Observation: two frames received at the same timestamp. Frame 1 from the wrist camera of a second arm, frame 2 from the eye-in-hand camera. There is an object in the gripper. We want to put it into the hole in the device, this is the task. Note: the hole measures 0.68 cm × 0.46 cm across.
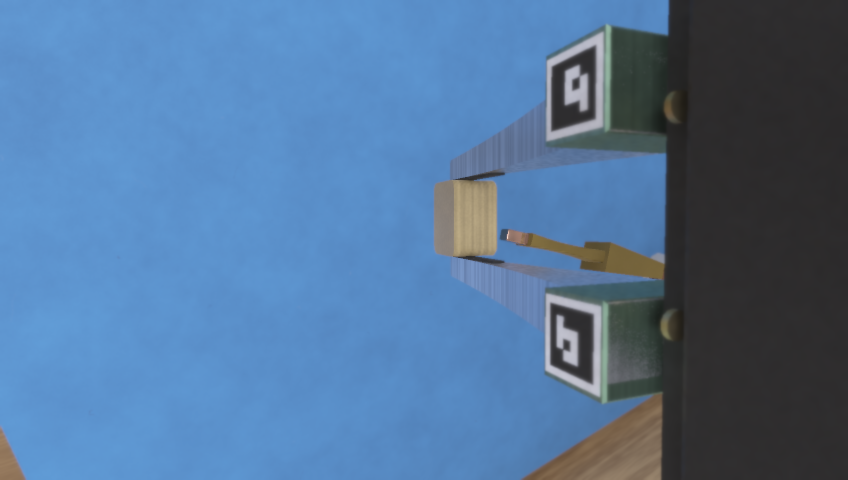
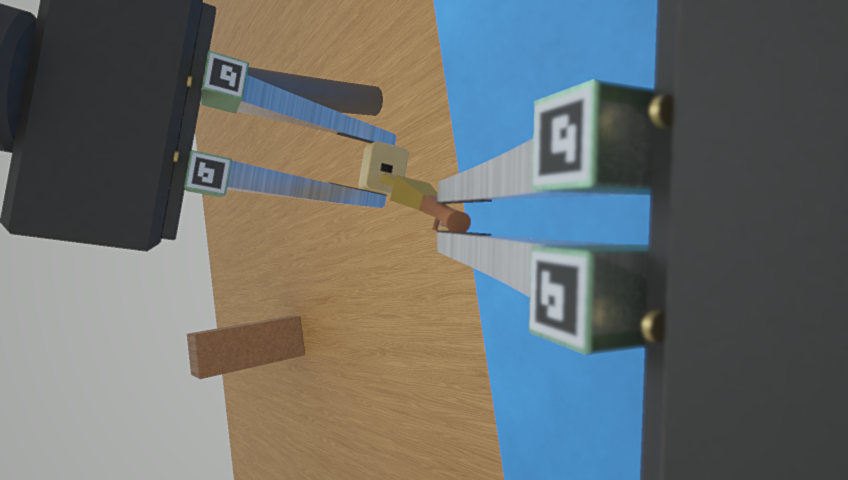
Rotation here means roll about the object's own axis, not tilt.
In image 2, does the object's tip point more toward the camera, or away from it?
away
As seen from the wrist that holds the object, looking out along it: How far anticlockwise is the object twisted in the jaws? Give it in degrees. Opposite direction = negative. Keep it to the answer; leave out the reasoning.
-11
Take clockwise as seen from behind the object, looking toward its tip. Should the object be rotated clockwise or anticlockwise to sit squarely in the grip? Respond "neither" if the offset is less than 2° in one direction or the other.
anticlockwise
